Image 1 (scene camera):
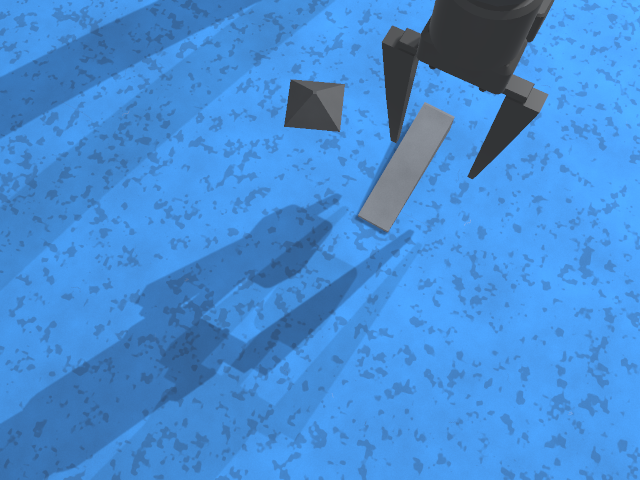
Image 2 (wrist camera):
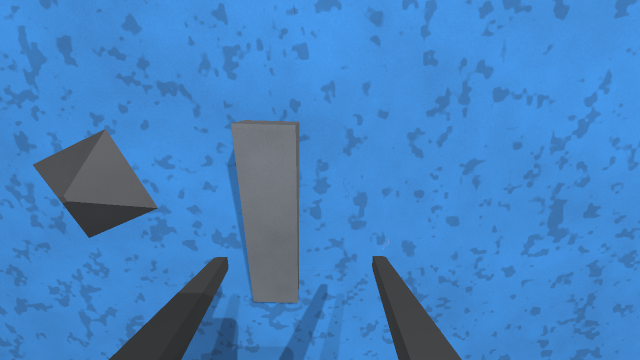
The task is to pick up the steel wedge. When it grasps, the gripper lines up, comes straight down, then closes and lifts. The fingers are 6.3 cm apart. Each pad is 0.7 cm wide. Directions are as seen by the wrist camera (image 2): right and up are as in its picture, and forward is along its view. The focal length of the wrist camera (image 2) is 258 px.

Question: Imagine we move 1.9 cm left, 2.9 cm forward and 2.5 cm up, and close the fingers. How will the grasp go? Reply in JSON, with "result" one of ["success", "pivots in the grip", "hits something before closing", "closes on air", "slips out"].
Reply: {"result": "success"}

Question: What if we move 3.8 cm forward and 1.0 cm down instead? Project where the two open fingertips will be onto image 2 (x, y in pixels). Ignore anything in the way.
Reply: (251, 259) and (359, 258)

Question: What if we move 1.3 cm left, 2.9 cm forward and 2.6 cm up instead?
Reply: (223, 198) and (338, 197)

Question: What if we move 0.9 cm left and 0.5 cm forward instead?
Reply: (211, 259) and (349, 258)
